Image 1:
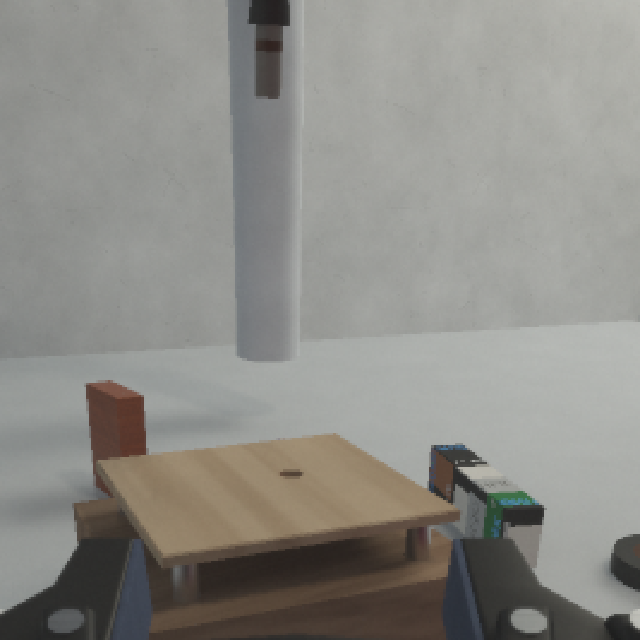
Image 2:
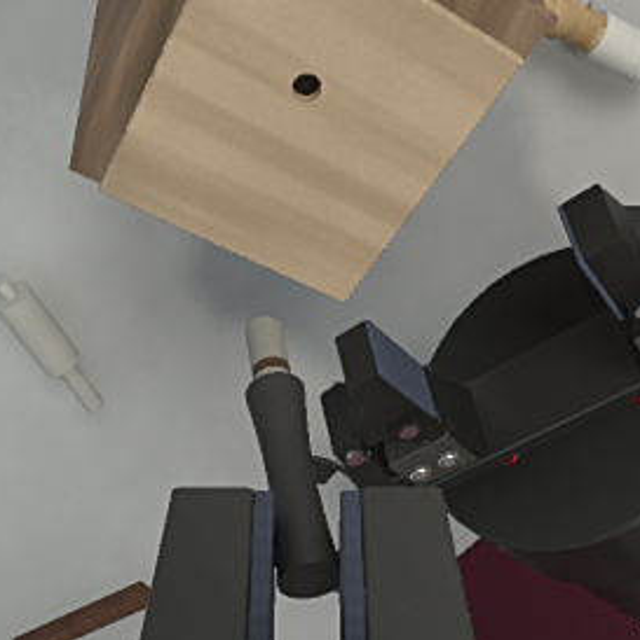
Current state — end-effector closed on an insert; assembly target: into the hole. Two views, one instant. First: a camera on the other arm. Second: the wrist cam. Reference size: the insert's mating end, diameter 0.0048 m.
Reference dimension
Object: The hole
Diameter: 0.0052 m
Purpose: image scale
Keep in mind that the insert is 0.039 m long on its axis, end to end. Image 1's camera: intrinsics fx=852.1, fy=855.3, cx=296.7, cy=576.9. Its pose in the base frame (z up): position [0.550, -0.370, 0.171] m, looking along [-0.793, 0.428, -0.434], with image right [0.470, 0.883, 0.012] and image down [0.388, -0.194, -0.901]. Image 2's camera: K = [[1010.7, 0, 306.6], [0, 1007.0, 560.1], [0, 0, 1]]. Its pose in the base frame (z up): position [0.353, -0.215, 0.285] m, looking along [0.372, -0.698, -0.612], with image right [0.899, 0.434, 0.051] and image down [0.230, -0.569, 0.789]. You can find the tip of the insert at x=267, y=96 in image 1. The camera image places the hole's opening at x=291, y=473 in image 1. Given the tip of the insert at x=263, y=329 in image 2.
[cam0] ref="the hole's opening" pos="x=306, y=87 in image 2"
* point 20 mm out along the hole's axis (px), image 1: x=292, y=378
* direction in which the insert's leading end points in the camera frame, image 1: [-0.05, 0.83, 0.55]
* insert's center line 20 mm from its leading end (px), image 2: x=285, y=448
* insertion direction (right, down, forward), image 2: [-0.05, -0.79, 0.61]
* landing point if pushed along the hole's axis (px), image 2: x=253, y=66
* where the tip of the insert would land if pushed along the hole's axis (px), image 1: x=268, y=460
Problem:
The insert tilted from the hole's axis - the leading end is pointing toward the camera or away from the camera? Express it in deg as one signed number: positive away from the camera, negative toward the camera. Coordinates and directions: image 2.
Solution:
-5
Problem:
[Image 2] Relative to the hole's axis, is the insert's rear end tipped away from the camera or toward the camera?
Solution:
away
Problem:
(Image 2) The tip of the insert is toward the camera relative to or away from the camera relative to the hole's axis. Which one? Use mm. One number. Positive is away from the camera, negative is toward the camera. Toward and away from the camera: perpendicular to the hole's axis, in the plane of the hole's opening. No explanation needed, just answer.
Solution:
-4
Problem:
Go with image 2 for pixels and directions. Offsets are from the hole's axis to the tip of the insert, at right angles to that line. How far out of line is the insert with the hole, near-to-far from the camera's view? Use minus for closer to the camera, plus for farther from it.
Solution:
-4 mm
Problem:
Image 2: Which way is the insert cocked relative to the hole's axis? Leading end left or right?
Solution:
left
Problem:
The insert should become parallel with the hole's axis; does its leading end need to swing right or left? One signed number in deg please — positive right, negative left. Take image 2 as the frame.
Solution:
6
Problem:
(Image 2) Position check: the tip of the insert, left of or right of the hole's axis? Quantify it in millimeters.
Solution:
9 mm left
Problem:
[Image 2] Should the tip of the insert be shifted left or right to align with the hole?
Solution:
right
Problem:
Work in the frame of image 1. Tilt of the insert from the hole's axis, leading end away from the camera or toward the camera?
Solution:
away
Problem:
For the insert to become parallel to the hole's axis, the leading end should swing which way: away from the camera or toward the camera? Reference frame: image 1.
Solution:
toward
